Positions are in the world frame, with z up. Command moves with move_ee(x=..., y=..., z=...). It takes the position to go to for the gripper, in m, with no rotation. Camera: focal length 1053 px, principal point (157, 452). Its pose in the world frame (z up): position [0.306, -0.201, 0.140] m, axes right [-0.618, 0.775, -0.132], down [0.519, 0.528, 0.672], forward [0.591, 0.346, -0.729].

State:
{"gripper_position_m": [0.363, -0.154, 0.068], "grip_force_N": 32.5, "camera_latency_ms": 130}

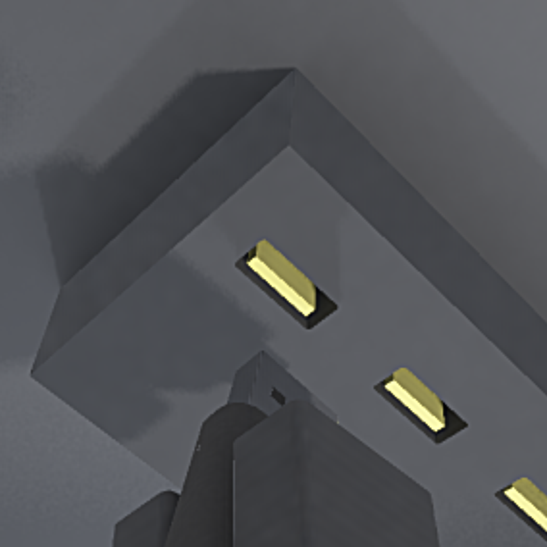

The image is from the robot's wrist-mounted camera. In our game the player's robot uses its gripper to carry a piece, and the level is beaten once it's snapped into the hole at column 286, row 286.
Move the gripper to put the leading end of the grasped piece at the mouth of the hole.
move_ee(x=0.357, y=-0.160, z=0.059)
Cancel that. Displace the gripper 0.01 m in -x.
move_ee(x=0.353, y=-0.154, z=0.068)
